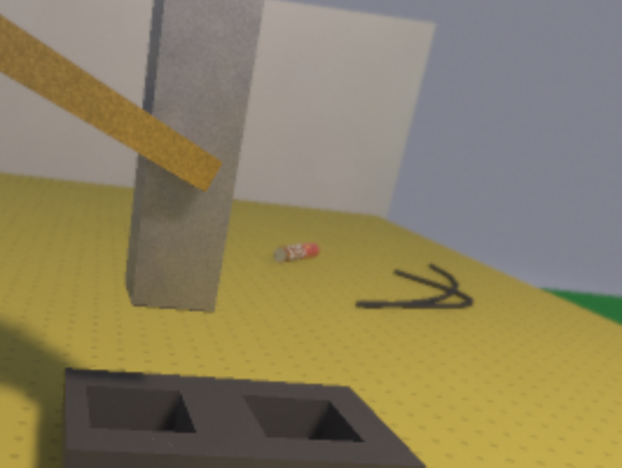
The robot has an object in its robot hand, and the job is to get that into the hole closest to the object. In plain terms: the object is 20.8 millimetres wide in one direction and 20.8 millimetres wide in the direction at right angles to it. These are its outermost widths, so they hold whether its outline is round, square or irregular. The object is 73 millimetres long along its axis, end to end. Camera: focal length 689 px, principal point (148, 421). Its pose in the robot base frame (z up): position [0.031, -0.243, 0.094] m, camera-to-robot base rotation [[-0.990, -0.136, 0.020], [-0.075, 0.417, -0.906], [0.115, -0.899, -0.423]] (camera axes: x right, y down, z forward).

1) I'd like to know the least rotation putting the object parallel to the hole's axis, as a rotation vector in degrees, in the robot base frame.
[0, 0, 0]
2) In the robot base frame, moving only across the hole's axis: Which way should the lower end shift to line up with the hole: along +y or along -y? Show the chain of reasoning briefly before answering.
Move right ≈ -3.9 mm, along [-1.00, -0.03, 0.00]
Move to the far side ≈ -9.9 mm, along [0.03, -1.00, 0.00]
y: -3.9 × -0.03 + -9.9 × -1.0 = 10.0 mm
Answer: +y
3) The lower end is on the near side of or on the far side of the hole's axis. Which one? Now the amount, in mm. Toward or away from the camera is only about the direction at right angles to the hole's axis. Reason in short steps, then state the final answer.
Lower end at (167, 298), hole at (138, 408)
Gap along the axis ≈ 27.7 mm
Pushed straight in, it lands at (154, 395)
Its miss has a component of 14.6 px to the far side
Scale that way ≈ 1.47 px/mm
Offset = 14.6 / 1.47 = 9.9 mm
Answer: Far side, 9.9 mm
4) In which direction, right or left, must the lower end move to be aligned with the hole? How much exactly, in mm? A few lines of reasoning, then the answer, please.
Lower end at (167, 298), hole at (138, 408)
Gap along the axis ≈ 27.7 mm
Pushed straight in, it lands at (154, 395)
Its miss has a component of 14.6 px right
Scale that way ≈ 3.69 px/mm
Offset = 14.6 / 3.69 = 4.0 mm
Answer: Left, 4.0 mm
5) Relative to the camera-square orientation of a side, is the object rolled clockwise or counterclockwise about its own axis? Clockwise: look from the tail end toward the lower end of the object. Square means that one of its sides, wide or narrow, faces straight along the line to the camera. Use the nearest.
Counterclockwise
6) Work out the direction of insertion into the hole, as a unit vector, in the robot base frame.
[0.00, 0.00, -1.00]
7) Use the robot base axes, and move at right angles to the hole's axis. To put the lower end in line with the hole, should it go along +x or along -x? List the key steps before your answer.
Move right ≈ -3.9 mm, along [-1.00, -0.03, 0.00]
Move to the far side ≈ -9.9 mm, along [0.03, -1.00, 0.00]
x: -3.9 × -1.0 + -9.9 × 0.03 = 3.6 mm
Answer: +x
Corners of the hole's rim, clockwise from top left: (86, 385), (180, 391), (196, 433), (90, 427)
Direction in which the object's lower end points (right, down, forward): [-0.12, 0.90, 0.42]
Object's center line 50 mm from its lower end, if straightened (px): (195, 85)
